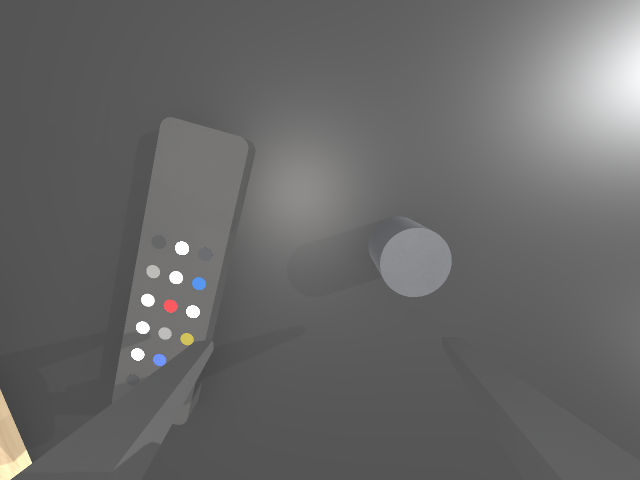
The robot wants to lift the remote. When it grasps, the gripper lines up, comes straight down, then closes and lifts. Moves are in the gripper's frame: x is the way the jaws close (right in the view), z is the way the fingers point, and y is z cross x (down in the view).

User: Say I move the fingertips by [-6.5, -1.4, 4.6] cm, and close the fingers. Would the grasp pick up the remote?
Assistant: Yes.

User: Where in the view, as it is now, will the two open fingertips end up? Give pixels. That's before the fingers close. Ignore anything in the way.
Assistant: [118, 280] and [291, 277]

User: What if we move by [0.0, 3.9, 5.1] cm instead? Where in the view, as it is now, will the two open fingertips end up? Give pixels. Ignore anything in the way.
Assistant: [246, 363] and [408, 360]

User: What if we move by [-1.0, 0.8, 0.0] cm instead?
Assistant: [191, 362] and [417, 358]

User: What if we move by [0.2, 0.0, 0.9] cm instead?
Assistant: [223, 334] and [438, 331]

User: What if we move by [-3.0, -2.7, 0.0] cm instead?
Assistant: [133, 281] and [369, 277]

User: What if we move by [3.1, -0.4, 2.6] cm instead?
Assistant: [293, 308] and [488, 305]

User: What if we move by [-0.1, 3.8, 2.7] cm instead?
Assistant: [233, 388] and [417, 385]

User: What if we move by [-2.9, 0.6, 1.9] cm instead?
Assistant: [165, 338] and [364, 334]
